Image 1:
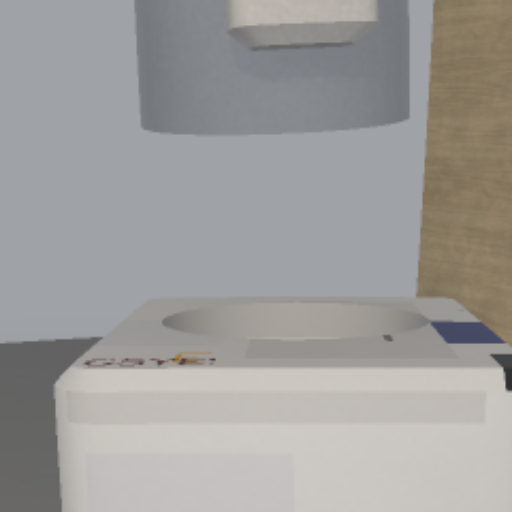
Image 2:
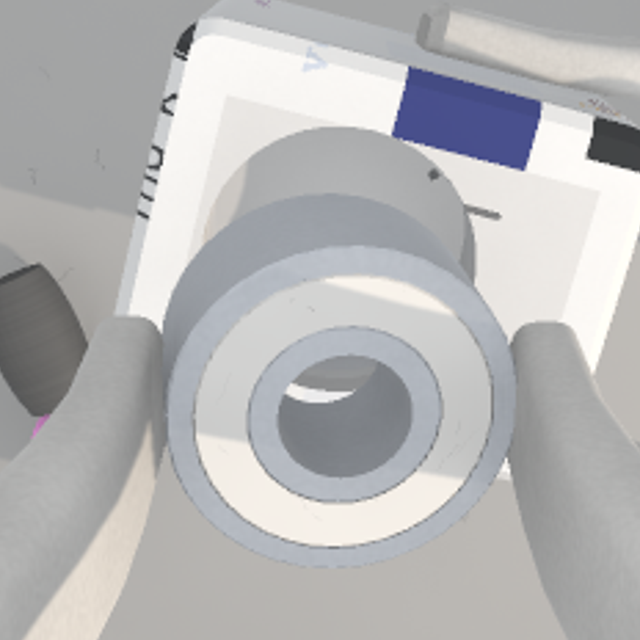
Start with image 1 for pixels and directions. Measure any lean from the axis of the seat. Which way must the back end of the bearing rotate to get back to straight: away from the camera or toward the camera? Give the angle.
Away from the camera, 9.2°
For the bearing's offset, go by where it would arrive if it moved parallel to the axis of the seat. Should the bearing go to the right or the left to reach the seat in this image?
The right
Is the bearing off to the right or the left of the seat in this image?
The left
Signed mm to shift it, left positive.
-2.6 mm
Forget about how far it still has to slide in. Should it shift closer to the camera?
Yes
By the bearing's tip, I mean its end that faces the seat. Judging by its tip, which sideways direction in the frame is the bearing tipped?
Right
